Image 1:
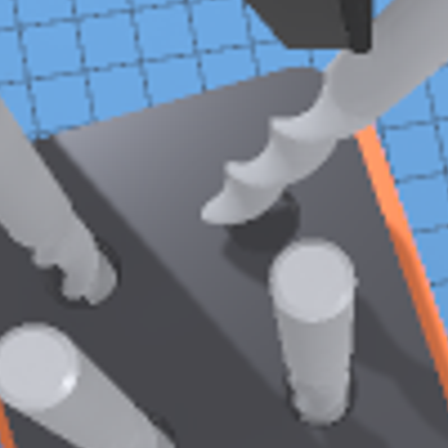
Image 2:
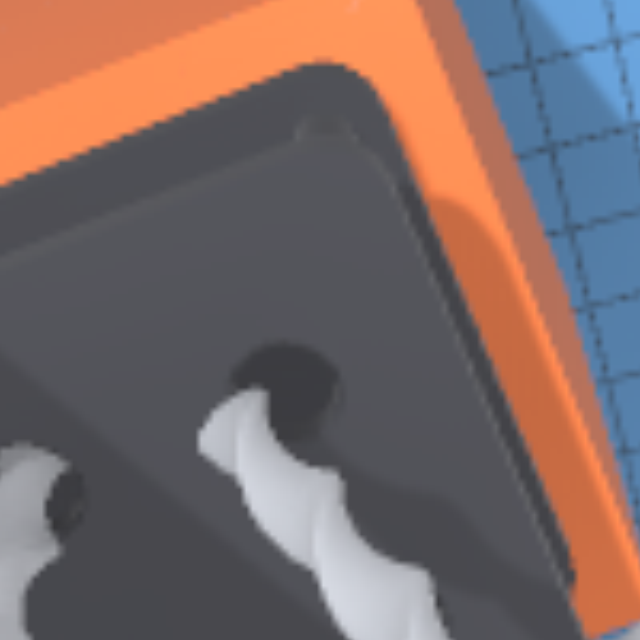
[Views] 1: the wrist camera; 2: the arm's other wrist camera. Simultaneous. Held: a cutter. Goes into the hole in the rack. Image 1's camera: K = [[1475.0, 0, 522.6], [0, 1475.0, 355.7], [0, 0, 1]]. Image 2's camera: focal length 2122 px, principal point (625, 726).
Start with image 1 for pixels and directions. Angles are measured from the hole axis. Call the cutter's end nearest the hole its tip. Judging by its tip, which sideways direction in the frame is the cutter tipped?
Left

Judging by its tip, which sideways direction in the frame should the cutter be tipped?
Right

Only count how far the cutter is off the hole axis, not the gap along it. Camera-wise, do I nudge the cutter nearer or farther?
nearer

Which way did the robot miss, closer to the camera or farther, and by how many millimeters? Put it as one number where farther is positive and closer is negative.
+1 mm
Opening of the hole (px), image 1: (262, 217)
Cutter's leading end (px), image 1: (225, 205)
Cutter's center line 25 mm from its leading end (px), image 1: (291, 146)
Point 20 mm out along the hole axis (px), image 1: (253, 169)
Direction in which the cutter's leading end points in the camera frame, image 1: [-0.45, 0.15, 0.88]
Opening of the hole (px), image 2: (285, 395)
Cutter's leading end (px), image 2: (231, 420)
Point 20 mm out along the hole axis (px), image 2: (283, 509)
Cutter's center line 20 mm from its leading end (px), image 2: (320, 525)
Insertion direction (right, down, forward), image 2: [-0.13, -0.53, 0.84]
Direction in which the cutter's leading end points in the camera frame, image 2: [-0.45, -0.47, 0.76]
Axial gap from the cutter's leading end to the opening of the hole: 4 mm
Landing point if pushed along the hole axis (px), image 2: (233, 397)
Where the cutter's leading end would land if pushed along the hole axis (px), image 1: (228, 215)

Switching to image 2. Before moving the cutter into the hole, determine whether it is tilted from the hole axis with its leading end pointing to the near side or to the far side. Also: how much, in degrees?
3.0 degrees to the far side
